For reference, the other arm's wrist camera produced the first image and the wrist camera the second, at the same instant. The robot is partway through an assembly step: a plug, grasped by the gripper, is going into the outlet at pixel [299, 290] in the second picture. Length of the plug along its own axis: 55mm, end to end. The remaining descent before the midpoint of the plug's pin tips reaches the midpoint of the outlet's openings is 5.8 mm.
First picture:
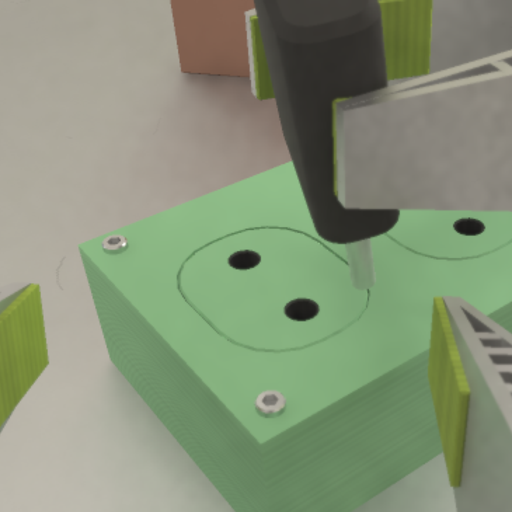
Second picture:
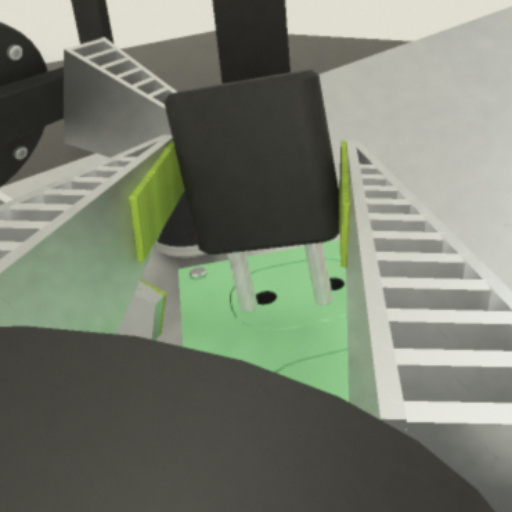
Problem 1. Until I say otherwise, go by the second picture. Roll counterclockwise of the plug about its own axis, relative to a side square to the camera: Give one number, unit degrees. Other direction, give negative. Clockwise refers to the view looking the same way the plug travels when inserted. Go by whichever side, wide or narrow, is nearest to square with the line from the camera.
-18
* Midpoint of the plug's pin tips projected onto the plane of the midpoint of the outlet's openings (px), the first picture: (350, 271)

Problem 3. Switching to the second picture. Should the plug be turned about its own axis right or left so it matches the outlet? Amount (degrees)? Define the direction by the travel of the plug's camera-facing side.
Right, 24°

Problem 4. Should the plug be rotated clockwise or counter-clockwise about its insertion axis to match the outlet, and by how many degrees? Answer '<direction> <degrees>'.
counter-clockwise 24

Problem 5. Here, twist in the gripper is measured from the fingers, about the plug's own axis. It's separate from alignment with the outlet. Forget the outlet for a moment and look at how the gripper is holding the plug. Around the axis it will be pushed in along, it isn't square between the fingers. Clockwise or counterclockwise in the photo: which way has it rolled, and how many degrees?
clockwise, 9 degrees

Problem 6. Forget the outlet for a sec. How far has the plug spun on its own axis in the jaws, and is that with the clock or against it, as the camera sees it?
9 degrees with the clock

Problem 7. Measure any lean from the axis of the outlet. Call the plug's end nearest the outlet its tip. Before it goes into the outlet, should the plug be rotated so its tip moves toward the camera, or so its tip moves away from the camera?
It should be rotated so its tip moves away from the camera.
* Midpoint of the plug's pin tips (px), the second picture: (286, 306)
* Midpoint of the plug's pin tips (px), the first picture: (350, 246)
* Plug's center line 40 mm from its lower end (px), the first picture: (319, 56)
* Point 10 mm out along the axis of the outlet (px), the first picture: (267, 239)
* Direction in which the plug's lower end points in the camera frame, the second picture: [0.17, 0.96, 0.22]
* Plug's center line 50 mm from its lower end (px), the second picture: (244, 102)
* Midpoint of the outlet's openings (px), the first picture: (272, 283)
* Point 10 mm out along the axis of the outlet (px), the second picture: (297, 258)

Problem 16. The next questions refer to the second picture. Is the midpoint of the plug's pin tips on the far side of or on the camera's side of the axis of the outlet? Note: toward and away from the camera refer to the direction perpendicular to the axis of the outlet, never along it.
Camera's side

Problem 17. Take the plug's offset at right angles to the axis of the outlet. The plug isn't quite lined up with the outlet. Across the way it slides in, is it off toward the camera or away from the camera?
toward

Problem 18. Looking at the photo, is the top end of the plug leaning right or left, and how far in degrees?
Left, 6°
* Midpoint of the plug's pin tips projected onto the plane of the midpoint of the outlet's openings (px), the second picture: (288, 325)
